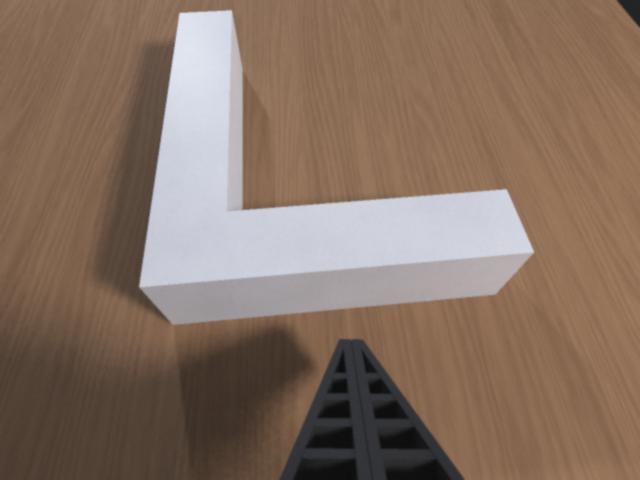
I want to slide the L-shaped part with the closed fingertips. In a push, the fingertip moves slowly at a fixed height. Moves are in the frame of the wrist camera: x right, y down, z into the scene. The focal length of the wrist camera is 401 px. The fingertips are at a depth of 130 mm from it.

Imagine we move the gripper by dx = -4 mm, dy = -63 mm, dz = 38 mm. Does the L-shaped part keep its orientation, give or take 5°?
No

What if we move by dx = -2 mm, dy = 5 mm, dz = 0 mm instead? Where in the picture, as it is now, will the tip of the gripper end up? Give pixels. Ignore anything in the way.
[345, 376]

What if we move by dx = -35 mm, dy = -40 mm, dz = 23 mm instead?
[253, 237]

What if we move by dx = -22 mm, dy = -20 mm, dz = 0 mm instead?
[280, 297]

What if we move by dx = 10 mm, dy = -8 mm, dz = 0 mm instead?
[382, 335]
